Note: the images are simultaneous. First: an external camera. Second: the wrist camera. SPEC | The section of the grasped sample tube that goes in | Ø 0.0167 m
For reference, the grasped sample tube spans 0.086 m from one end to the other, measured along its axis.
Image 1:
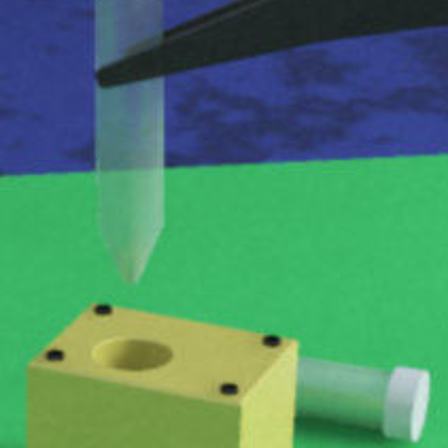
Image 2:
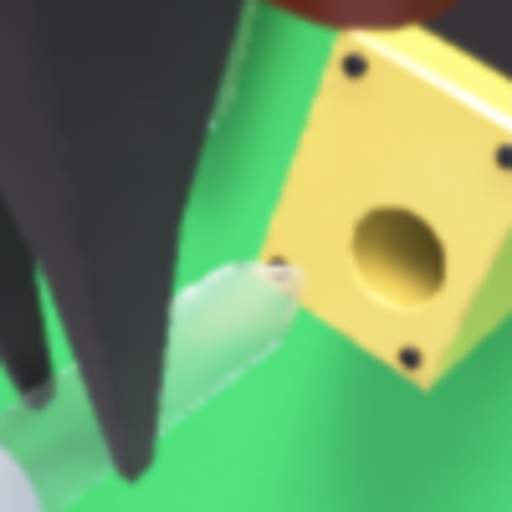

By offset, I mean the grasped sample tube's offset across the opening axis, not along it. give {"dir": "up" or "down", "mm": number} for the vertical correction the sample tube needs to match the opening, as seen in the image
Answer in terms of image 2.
{"dir": "down", "mm": 7.6}
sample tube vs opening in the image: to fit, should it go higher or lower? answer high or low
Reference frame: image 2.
low
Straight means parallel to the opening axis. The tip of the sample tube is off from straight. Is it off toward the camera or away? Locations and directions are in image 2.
toward
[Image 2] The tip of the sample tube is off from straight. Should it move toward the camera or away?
away
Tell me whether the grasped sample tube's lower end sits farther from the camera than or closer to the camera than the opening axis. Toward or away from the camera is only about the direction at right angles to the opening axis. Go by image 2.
farther
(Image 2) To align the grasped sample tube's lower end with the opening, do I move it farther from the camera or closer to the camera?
closer
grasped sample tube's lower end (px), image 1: (130, 280)
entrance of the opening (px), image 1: (132, 353)
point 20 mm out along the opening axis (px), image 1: (134, 281)
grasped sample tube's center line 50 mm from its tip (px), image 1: (129, 93)
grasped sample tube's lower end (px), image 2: (296, 276)
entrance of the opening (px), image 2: (396, 258)
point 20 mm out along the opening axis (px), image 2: (343, 295)
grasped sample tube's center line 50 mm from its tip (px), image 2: (117, 398)
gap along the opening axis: 14.9 mm
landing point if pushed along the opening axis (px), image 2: (337, 249)
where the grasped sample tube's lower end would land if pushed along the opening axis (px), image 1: (128, 333)
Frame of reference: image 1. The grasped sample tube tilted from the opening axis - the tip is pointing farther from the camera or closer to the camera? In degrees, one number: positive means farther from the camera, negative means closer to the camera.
-1
